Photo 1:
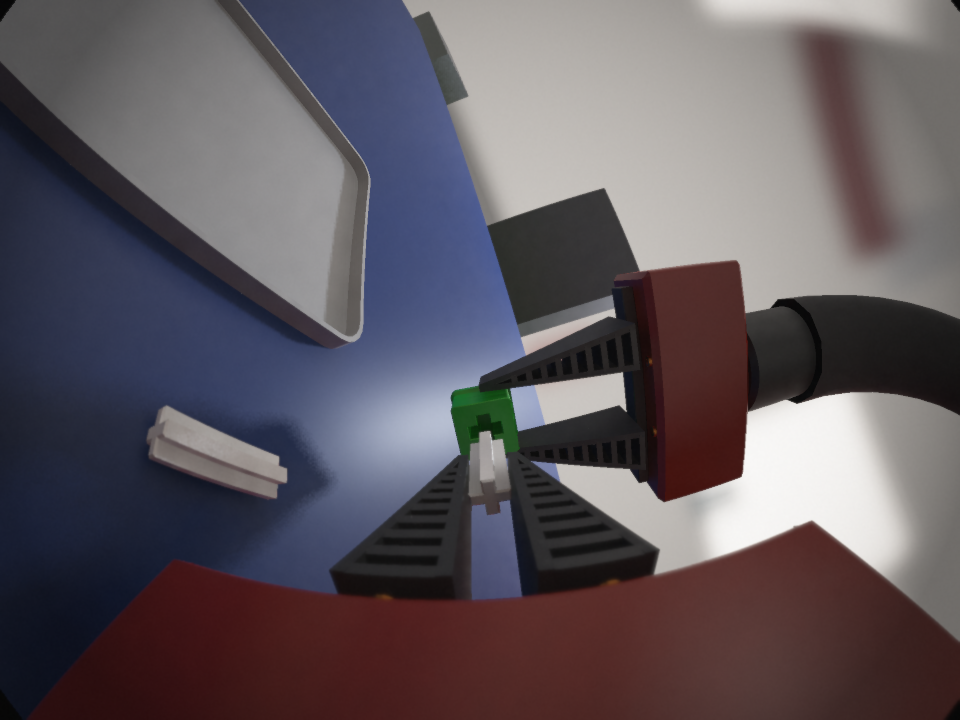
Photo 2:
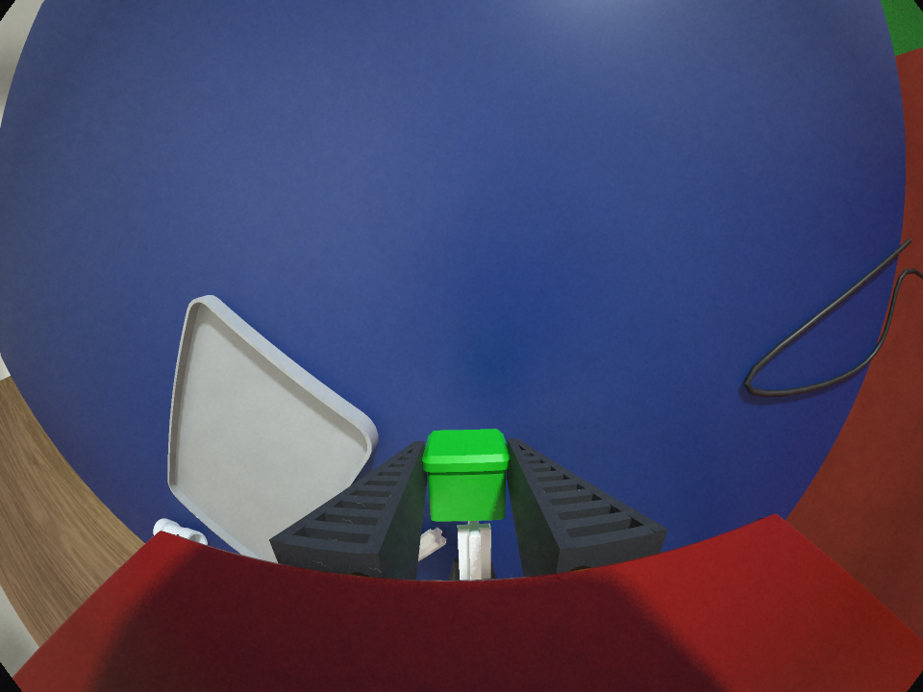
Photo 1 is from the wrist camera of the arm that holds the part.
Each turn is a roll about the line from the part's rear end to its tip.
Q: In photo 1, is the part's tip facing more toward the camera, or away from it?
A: away

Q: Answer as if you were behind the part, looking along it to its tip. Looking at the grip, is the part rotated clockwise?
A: no

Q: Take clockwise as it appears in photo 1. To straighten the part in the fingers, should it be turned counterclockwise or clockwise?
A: clockwise

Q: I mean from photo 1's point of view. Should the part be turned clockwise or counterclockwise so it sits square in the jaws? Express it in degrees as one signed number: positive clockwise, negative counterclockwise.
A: 6
